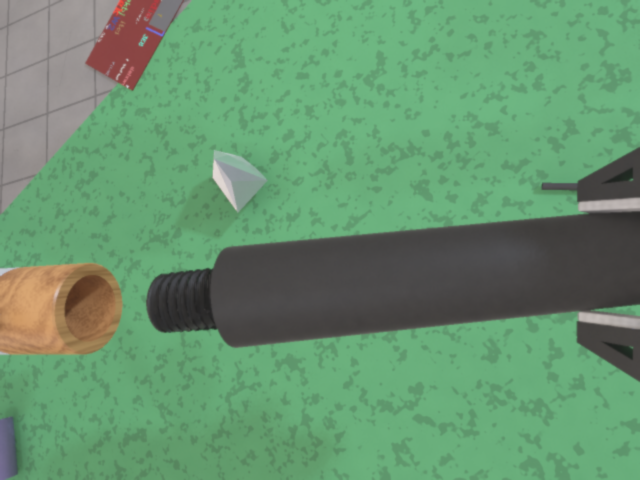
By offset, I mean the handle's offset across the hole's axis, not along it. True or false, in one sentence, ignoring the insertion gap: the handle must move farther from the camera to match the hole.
False, it must not move farther from the camera.

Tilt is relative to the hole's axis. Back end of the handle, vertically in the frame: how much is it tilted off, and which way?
3°, up

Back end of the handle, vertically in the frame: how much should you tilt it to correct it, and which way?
3°, down
